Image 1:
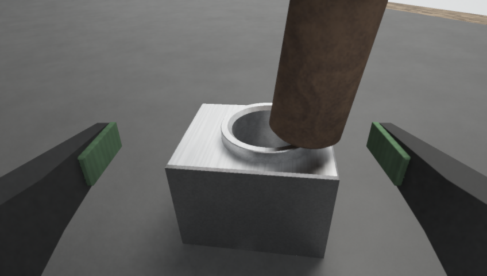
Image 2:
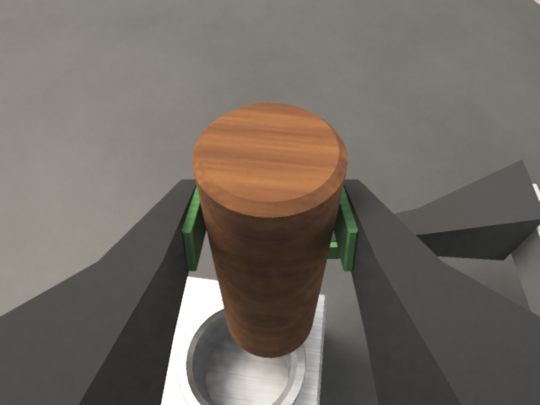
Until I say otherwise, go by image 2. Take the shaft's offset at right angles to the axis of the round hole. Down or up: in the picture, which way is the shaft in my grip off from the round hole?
up

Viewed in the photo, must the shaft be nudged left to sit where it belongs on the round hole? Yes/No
Yes

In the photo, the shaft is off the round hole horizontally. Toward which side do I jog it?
The left side

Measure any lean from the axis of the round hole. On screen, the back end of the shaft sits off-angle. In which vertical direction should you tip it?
Down
